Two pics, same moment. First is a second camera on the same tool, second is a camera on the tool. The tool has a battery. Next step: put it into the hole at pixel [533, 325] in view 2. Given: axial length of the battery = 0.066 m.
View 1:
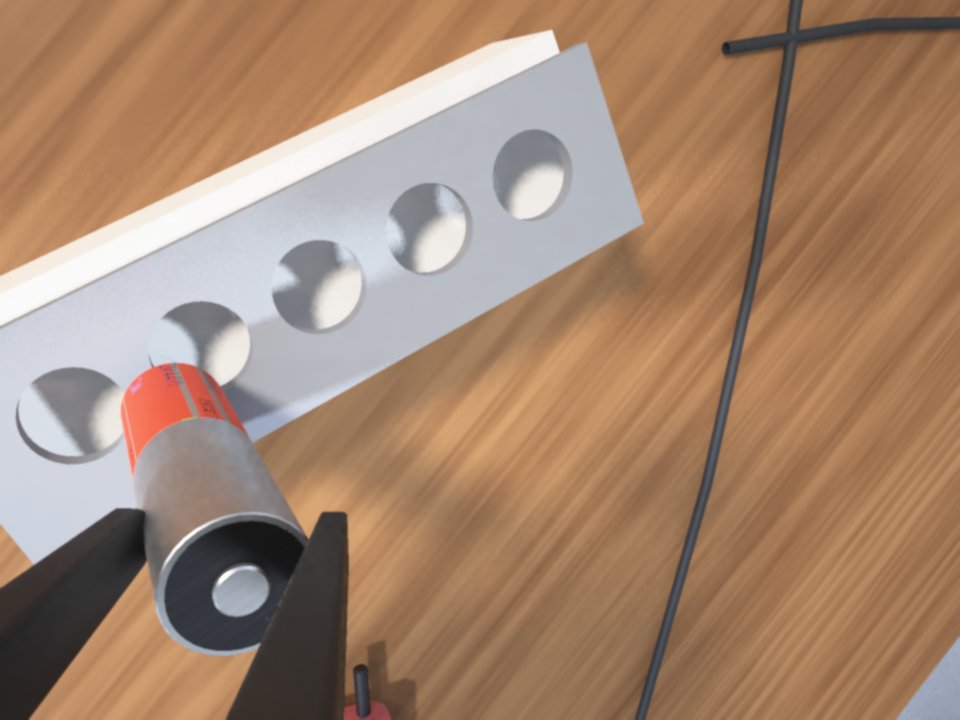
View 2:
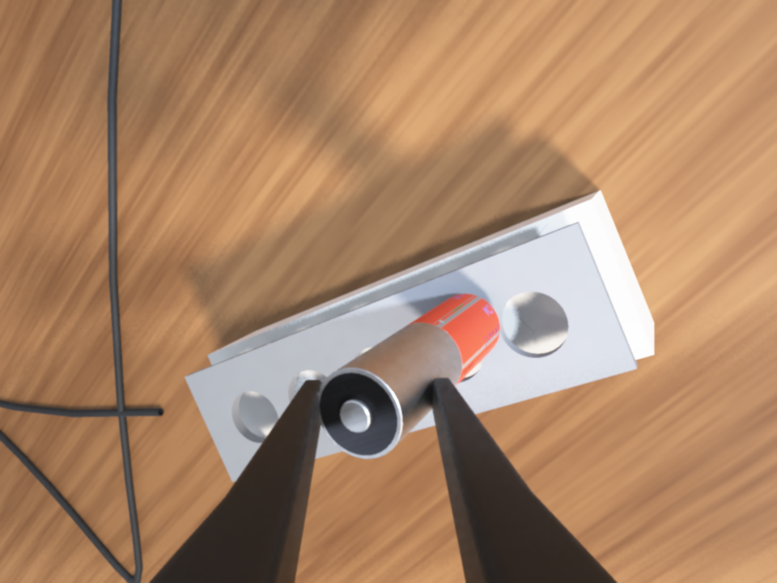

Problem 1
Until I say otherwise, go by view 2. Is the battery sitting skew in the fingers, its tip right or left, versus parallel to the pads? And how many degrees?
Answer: right, 27 degrees
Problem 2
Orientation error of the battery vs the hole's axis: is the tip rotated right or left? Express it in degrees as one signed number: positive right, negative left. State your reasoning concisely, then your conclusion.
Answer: Tip at (468, 325)
50 mm back along its center line: (391, 387)
If it were straight, that would be at (405, 390)
The difference has a component of 14.7 px left
At about 4.56 px/mm, that's 14.7 / 4.56 = 3.2 mm
Its tail end leans asin(3.2 / 50) = 4° that way, so its tip points right
=> 4
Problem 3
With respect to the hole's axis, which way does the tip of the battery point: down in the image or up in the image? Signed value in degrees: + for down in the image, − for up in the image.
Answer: 0
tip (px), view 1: (174, 409)
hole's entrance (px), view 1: (74, 416)
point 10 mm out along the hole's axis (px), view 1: (70, 435)
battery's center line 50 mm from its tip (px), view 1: (218, 529)
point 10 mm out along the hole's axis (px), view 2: (526, 335)
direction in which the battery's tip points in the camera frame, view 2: [0.43, -0.21, 0.87]
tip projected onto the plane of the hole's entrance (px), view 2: (472, 321)
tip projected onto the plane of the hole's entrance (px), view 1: (173, 402)
